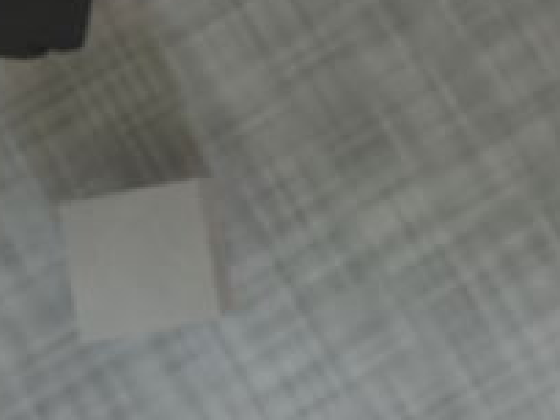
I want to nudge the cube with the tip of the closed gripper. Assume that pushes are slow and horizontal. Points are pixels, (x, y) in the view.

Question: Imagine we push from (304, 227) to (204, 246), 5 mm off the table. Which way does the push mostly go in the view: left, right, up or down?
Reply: left

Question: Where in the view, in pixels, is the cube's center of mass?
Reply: (150, 257)

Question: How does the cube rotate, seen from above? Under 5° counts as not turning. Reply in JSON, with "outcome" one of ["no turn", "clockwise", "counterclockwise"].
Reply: {"outcome": "no turn"}
